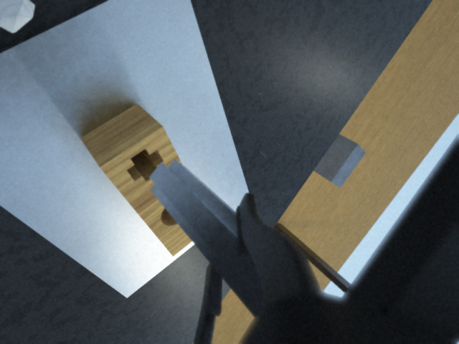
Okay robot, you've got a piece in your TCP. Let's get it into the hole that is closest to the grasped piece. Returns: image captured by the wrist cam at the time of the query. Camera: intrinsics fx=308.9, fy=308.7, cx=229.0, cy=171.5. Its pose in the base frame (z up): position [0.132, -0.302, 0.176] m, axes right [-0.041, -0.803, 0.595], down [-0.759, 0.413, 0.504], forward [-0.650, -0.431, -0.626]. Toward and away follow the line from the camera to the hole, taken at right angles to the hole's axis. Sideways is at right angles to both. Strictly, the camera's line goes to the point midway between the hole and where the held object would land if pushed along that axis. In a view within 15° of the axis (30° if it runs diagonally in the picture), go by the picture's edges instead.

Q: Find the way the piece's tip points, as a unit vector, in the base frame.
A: [-0.10, -0.02, -1.00]

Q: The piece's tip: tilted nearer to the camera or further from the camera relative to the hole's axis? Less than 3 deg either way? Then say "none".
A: Further

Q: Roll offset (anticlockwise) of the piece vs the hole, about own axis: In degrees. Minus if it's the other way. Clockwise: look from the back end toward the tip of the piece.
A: 20.0

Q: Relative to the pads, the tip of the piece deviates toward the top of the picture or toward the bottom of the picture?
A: Down

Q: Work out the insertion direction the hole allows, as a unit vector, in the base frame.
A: [0.00, 0.00, -1.00]

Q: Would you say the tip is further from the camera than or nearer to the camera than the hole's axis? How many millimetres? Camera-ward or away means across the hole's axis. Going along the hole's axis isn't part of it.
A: Nearer, 4 mm

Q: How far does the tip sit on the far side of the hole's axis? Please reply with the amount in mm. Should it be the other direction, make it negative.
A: -4

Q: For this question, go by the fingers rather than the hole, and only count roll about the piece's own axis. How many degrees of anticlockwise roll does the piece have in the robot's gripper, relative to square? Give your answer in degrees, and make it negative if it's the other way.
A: -22.0

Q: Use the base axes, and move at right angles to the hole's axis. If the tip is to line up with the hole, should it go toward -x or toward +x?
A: -x

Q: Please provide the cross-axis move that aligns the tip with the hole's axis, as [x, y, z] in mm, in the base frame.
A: [-5.8, 2.6, 0.0]

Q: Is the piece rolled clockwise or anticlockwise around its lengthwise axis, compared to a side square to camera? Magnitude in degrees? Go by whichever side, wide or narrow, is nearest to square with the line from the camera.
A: Anticlockwise, 10.5 deg
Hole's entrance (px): (145, 165)
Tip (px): (168, 177)
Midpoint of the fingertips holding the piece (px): (229, 232)
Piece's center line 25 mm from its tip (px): (192, 203)
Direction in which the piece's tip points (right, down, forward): [-0.57, -0.44, 0.69]
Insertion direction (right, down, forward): [-0.59, -0.50, 0.63]
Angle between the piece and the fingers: 37.0 deg
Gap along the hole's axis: 24 mm
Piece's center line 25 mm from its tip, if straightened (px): (194, 206)
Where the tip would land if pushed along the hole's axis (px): (147, 155)
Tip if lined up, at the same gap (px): (165, 188)
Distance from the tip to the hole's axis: 6 mm
